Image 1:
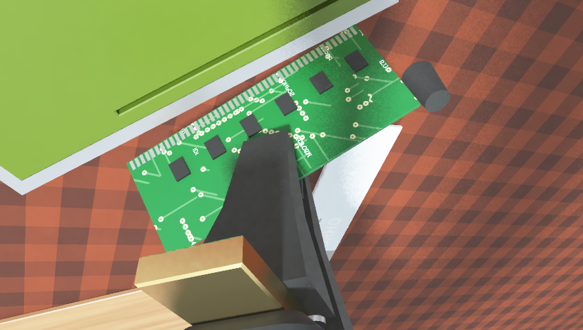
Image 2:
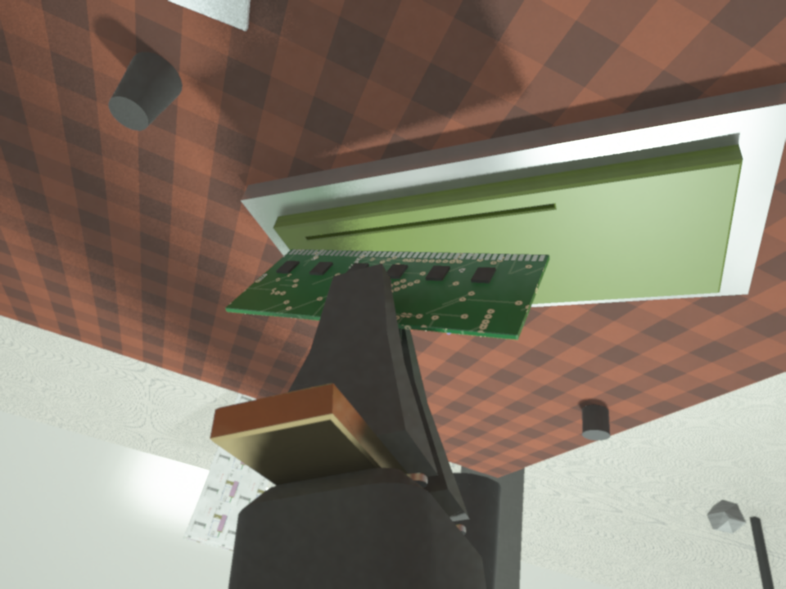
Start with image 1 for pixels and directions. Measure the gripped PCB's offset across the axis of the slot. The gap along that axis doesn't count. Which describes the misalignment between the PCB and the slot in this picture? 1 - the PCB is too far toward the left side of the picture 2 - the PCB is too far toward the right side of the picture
2

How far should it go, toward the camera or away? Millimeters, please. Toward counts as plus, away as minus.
+5 mm

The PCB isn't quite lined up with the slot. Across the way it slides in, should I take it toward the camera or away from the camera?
toward

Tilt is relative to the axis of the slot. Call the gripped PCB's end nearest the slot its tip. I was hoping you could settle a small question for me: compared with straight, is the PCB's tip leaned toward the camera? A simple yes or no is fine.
Yes

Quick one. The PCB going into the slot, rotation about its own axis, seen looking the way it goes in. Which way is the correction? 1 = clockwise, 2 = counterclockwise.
2

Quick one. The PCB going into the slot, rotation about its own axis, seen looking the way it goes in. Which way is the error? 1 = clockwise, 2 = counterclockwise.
1

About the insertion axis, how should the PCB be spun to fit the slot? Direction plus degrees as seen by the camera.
CCW 2°

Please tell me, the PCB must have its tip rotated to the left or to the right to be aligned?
To the right.

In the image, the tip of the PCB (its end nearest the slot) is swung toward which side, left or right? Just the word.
left
